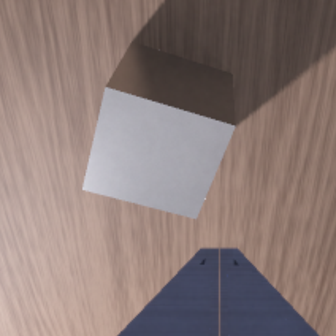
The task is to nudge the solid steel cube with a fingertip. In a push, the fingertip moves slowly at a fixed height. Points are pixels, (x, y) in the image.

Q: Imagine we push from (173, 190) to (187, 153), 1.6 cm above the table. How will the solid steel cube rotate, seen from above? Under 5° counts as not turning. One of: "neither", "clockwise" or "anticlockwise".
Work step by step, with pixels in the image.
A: In the image, it goes mostly up.
The center of mass is at (162, 127). Projected to the push's height, it's at (166, 114).
The push's line passes right of the center of mass.
Pushing up, right of the center of mass, turns it counterclockwise.
Answer: anticlockwise
